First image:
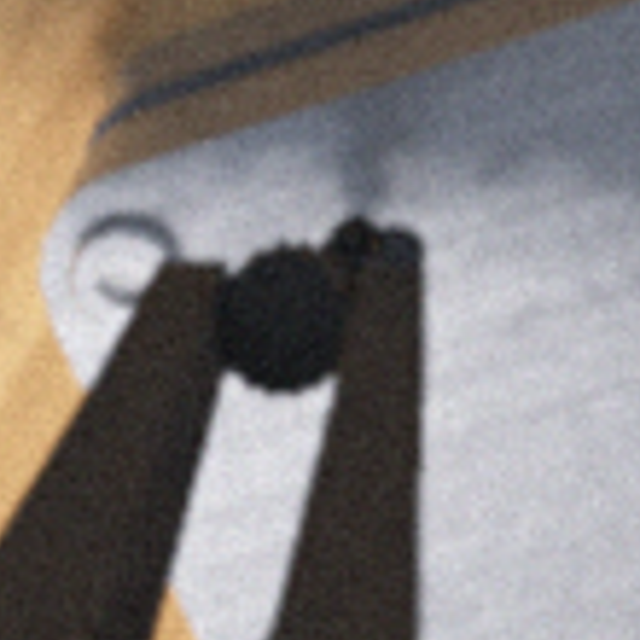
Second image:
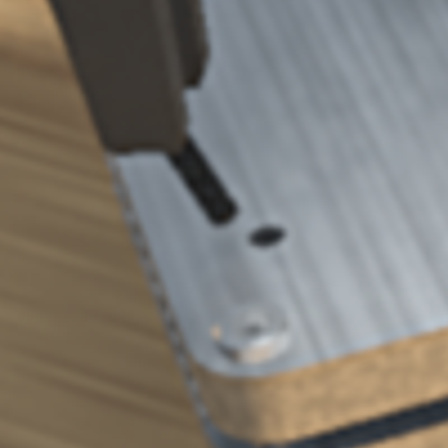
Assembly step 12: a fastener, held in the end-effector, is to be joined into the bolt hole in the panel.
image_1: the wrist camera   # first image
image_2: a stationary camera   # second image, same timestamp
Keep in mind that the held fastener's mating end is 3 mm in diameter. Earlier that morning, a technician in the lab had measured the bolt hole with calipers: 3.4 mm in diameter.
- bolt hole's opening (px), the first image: (397, 251)
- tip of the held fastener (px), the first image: (358, 240)
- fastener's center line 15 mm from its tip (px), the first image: (293, 313)
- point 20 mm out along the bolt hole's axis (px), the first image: (353, 458)
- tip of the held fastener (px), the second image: (225, 216)
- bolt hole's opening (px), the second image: (267, 236)
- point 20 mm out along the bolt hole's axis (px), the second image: (222, 45)
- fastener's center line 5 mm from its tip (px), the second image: (198, 175)
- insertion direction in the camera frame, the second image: [0.06, 0.78, 0.63]
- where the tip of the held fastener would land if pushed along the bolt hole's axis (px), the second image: (233, 249)
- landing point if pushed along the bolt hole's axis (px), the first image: (366, 207)

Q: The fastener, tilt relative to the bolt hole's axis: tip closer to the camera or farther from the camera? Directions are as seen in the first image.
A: farther

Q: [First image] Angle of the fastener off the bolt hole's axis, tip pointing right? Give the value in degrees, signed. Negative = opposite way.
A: 9

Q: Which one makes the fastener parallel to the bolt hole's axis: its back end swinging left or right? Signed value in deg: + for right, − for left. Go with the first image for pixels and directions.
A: 9

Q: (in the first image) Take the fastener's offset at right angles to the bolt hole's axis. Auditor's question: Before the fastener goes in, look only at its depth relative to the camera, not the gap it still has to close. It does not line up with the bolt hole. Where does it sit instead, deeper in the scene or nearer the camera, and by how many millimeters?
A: Nearer the camera, 2.3 mm

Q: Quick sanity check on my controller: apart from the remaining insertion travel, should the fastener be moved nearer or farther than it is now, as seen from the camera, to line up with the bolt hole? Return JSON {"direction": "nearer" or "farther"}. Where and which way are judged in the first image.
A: {"direction": "farther"}

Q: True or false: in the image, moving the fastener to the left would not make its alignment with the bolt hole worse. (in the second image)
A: False

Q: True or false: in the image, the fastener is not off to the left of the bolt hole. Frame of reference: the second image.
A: False
